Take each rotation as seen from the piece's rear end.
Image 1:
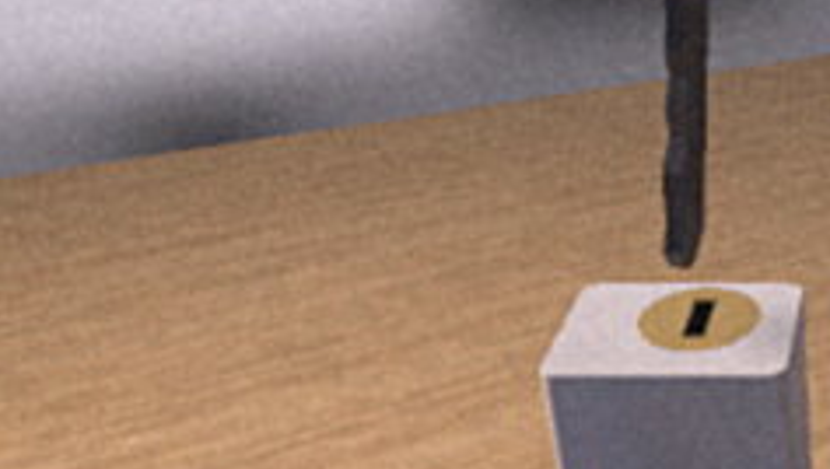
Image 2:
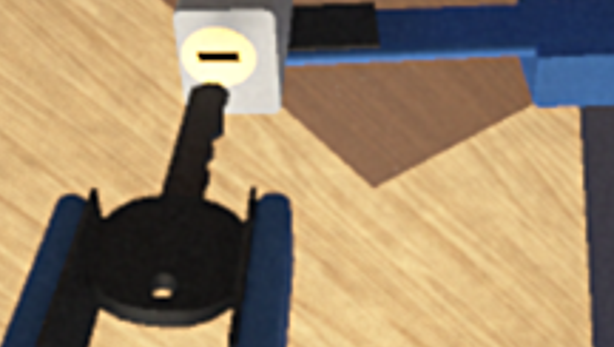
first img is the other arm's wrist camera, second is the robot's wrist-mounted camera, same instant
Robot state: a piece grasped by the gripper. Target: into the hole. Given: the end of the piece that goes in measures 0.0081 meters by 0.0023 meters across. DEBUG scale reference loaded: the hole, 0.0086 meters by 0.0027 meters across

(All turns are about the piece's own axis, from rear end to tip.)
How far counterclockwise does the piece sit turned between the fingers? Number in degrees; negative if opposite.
-9.1
